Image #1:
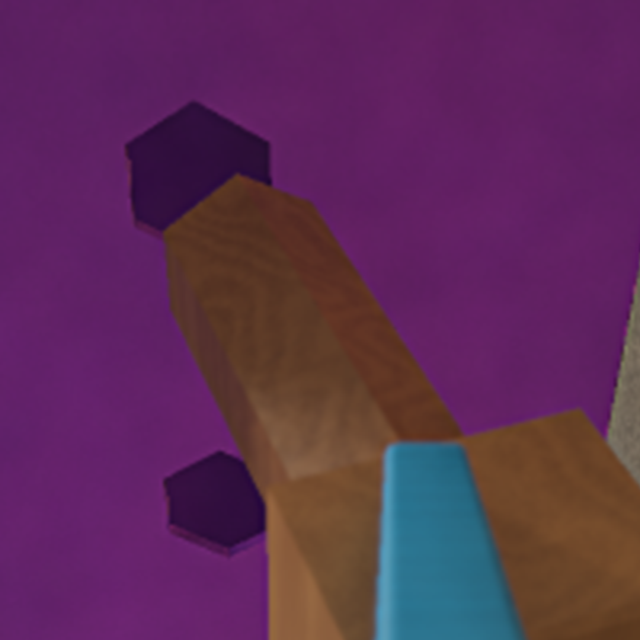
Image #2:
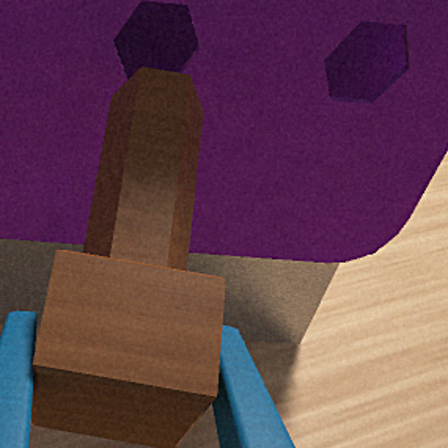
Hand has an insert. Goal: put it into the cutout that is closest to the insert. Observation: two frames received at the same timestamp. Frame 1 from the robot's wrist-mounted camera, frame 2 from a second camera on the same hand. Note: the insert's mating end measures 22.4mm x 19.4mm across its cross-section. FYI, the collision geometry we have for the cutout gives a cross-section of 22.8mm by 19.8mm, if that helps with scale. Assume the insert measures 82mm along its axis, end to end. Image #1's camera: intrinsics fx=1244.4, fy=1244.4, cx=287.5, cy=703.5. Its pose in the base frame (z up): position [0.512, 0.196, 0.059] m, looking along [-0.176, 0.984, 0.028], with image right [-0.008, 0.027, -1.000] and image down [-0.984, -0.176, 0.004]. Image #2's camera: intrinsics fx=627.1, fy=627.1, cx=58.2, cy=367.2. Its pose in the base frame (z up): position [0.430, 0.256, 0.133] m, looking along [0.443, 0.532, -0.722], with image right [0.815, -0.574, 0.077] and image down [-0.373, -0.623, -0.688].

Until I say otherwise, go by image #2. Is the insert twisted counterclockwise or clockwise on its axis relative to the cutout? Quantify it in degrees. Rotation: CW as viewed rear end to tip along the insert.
0 deg
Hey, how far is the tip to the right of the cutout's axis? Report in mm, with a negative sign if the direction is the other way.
-2.6
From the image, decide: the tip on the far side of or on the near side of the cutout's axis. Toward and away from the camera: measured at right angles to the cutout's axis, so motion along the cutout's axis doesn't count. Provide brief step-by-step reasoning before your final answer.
Image #2: tip at (158,100), cutout at (156,45)
Image #1: tip at (236,251), cutout at (200,185)
Let g be the gap along the axis, d the offset away from image #2's camera, and s the offset to the right in image #2
s ≈ -2.6 mm
In image #2 it looks 11.5 mm out along the axis: 0.35 g + 0.94 d + 0.02 s = 11.5
In image #1 it looks 6.8 mm out along the axis: 0.41 g - 0.54 d - 0.73 s = 6.8
Solving: g = 18.9 mm, d = 5.3 mm
Final answer: far side
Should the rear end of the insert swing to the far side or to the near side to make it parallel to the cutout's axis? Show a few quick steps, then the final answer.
Tip at (158,100)
50 mm back along its center line: (132,275)
If it were straight, that would be at (182,215)
The difference has a component of 55.7 px to the far side
At about 4.12 px/mm, that's 55.7 / 4.12 = 13.5 mm
Its rear end leans asin(13.5 / 50) = 16° that way, so its tip points to the near side
Final answer: near side
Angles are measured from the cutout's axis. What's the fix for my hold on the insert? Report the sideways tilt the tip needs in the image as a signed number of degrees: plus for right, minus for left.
-15°
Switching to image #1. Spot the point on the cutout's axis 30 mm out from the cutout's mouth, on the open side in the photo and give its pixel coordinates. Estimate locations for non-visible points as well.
(183,292)
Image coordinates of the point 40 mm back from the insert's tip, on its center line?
(351,452)
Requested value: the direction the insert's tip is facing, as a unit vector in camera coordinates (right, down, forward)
[-0.34, -0.76, 0.56]
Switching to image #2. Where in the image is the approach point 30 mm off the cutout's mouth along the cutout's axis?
(169,95)
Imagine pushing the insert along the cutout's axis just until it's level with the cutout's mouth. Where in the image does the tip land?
(151,69)
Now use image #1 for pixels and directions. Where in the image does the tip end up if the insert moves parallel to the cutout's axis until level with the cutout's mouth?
(243,186)
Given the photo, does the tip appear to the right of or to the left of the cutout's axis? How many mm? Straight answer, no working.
right, 5.9 mm
